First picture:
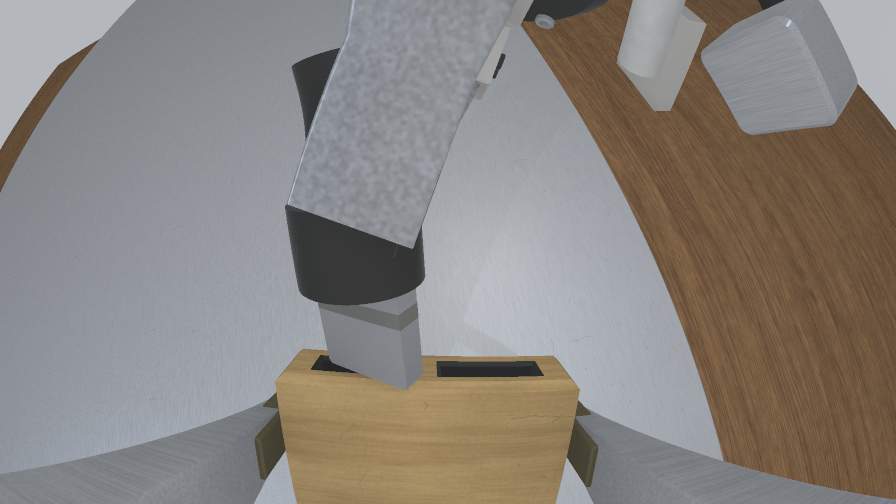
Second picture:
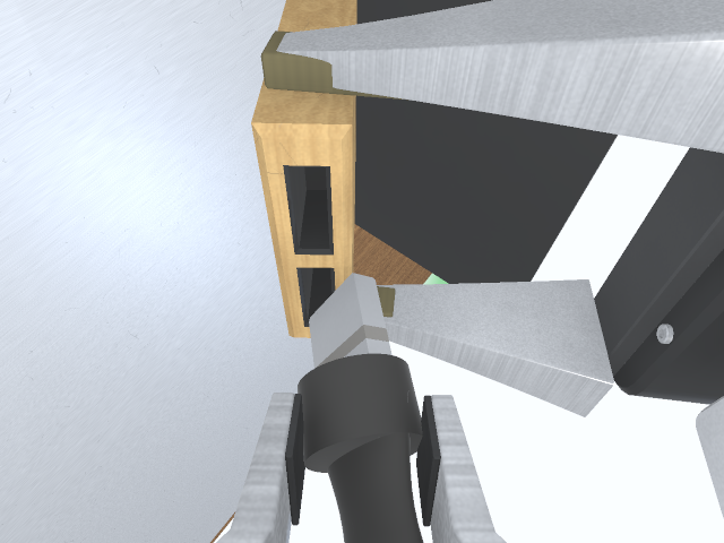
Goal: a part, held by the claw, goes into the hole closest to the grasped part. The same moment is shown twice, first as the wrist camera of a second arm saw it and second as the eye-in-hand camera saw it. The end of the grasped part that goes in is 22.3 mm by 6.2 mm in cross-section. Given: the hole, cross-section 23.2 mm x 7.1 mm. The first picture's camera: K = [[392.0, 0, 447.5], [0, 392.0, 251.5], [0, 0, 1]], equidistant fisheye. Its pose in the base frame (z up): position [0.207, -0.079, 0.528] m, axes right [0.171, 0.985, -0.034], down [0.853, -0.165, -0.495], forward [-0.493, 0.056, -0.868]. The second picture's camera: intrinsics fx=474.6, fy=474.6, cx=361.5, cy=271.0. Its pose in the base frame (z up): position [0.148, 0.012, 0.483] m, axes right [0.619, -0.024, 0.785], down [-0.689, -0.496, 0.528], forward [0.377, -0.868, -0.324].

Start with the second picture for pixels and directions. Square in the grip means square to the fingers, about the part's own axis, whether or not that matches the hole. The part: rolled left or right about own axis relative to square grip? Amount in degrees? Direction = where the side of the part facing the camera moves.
Right, 32°
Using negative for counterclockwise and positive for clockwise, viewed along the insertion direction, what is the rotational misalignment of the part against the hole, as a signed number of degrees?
+32°
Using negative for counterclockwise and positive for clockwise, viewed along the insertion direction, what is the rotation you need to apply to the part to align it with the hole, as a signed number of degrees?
-32°
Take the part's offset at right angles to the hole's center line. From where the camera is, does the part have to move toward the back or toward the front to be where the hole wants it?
back
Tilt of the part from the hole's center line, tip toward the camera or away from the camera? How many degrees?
Toward, 5°
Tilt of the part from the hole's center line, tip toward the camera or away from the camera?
Toward
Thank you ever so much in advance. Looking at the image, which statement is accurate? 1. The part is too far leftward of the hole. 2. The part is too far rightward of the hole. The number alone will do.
2
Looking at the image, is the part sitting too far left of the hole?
No
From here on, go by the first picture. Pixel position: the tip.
[374, 369]
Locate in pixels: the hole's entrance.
[365, 365]
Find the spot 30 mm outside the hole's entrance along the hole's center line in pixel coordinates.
[364, 240]
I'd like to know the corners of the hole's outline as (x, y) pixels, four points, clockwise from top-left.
[322, 356], [414, 361], [413, 374], [315, 368]
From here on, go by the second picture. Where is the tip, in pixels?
[340, 298]
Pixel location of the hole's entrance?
[318, 299]
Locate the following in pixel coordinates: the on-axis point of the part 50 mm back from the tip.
[376, 516]
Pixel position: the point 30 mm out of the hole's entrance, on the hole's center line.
[309, 409]
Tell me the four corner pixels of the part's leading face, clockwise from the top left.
[352, 272], [372, 277], [329, 320], [310, 317]
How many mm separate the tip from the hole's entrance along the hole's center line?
1.8 mm
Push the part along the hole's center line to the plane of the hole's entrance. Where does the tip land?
[340, 292]
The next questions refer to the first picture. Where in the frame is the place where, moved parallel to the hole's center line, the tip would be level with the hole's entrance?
[374, 376]
